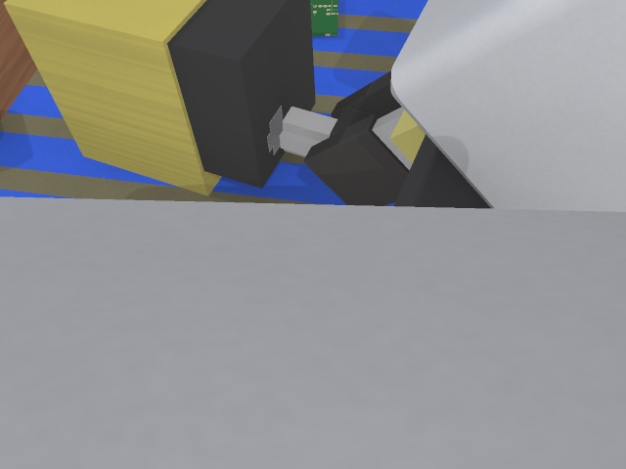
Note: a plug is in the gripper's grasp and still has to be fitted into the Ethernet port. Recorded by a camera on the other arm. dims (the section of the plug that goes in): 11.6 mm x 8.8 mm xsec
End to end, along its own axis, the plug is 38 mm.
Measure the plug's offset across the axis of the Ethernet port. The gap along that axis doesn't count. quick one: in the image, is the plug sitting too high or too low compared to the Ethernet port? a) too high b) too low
a
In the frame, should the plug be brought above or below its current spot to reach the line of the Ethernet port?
Below
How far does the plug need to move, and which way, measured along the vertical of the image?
1.3 mm toward the bottom
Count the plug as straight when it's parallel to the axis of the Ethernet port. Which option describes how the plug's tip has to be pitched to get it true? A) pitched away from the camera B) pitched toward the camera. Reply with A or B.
A
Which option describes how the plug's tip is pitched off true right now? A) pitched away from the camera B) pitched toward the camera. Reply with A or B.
B
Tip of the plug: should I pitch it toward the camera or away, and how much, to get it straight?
Away, 3°
